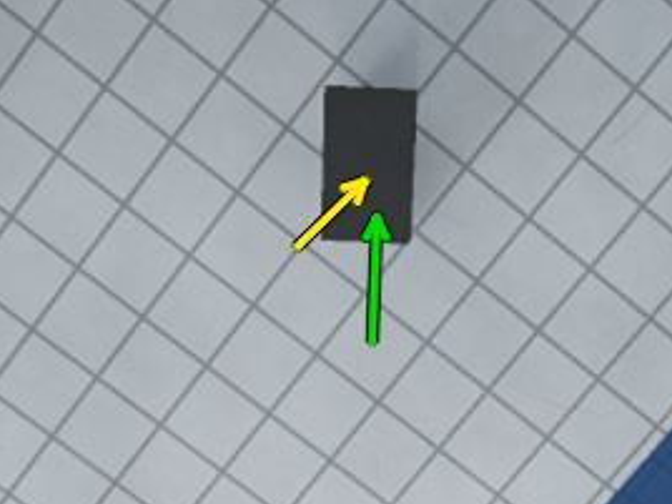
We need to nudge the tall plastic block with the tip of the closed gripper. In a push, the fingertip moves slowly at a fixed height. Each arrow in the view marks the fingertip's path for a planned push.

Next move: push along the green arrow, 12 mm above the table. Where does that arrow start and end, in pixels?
From (372, 341) to (376, 217)

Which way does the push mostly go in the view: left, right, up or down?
up

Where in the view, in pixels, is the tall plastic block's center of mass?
(374, 165)

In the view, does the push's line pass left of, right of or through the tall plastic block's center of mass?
Through it

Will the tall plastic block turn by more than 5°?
No.
